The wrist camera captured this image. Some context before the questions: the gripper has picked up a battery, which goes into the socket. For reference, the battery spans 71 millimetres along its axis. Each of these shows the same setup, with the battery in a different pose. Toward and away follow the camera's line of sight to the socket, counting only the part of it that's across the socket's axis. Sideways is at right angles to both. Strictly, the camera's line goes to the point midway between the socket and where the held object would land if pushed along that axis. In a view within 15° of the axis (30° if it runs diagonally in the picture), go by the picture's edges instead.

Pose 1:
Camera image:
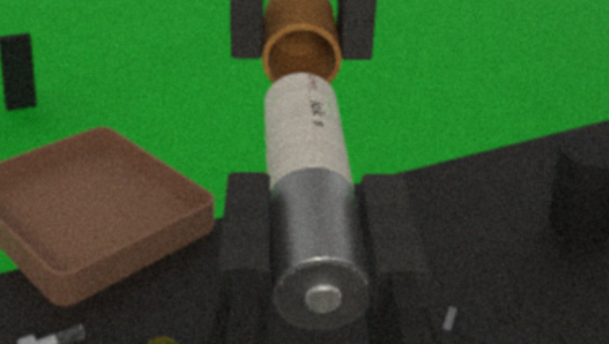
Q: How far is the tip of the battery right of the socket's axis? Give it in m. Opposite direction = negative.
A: -0.0012
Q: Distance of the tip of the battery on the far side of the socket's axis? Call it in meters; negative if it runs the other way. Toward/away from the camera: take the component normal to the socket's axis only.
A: 0.0039
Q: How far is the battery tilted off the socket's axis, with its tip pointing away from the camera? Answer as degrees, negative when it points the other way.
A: -4
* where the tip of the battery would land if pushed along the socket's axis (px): (298, 71)
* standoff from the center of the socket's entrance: 0.0192 m

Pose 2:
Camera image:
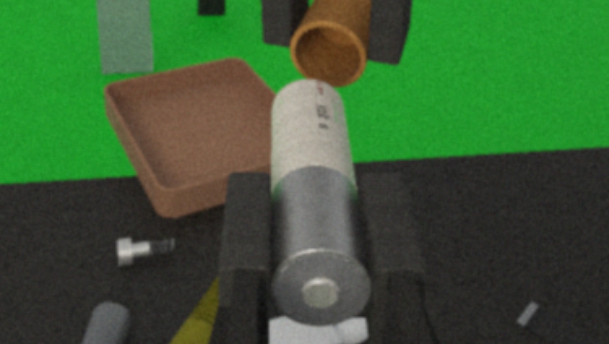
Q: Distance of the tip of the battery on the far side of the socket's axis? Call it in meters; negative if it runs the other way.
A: 0.0045
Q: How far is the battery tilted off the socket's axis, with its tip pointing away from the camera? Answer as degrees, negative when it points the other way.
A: 12
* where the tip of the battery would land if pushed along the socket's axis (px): (326, 68)
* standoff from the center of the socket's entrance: 0.0226 m

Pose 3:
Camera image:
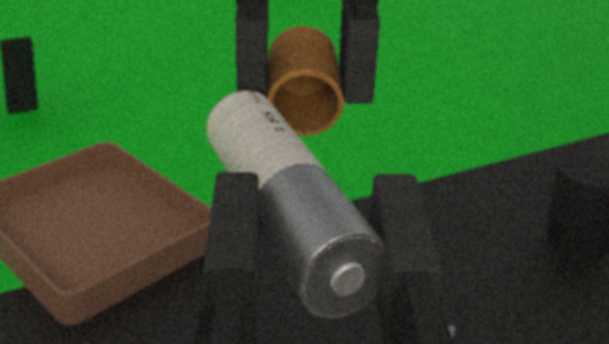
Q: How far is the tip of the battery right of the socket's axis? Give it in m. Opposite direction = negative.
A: -0.0198
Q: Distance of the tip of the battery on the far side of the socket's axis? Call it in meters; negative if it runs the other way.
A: -0.0072
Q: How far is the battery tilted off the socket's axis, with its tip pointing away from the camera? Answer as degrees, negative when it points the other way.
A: 4
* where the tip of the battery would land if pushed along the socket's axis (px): (244, 84)
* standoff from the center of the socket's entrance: 0.0228 m

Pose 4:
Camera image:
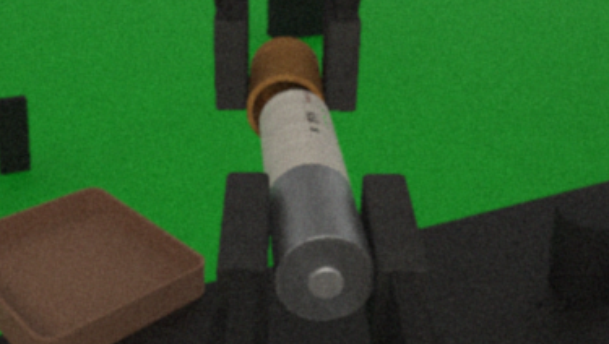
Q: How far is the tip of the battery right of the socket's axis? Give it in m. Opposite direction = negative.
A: 0.0026
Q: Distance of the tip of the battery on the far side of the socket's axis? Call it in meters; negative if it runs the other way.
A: -0.0034
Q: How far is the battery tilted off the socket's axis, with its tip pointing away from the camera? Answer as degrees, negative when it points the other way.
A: 0
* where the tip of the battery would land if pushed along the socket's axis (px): (293, 101)
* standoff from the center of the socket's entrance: 0.0134 m

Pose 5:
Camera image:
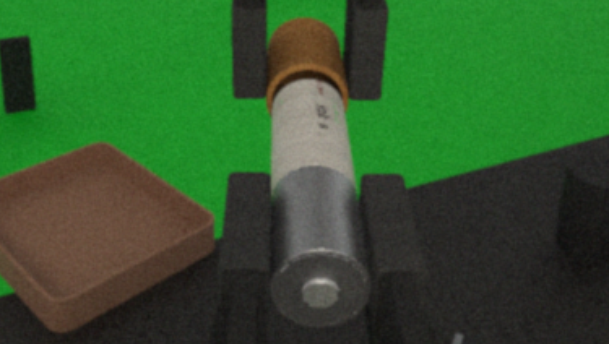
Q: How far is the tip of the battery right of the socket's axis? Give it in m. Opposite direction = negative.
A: 0.0000
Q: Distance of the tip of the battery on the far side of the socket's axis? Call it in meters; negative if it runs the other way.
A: 0.0000
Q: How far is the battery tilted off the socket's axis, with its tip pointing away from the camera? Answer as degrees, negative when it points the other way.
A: 0
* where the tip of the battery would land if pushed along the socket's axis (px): (307, 101)
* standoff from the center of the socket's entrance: 0.0050 m

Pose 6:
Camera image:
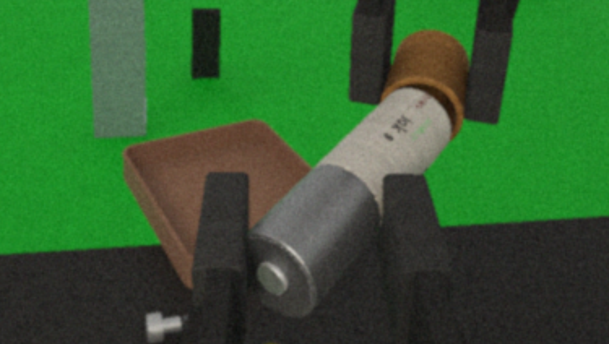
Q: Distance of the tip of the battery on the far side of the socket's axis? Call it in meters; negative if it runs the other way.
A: -0.0047
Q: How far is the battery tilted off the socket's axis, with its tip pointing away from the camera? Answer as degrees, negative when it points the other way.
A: -3
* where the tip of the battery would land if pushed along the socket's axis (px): (420, 100)
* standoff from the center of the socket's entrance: 0.0114 m

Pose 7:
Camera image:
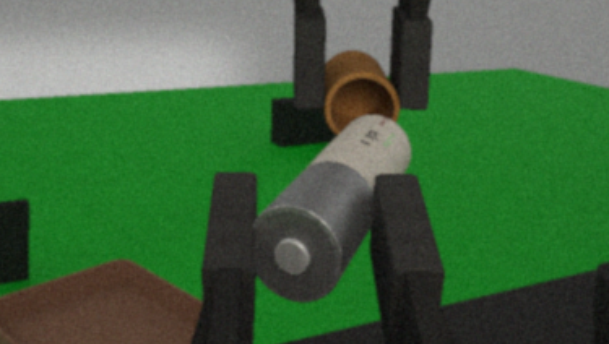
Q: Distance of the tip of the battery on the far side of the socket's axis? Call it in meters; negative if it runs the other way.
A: 0.0032
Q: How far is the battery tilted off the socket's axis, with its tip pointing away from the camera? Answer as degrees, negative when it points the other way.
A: 9
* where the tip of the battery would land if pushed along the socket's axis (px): (364, 118)
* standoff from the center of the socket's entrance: 0.0289 m

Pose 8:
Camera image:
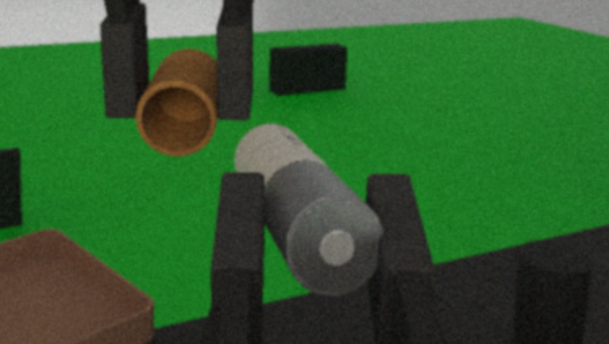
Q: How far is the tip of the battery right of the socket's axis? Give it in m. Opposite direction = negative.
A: 0.0301
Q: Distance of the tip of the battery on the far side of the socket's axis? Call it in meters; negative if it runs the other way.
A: 0.0027
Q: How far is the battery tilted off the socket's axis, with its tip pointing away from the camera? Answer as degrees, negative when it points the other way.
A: 13
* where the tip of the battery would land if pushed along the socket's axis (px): (269, 147)
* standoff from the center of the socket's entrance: 0.0077 m
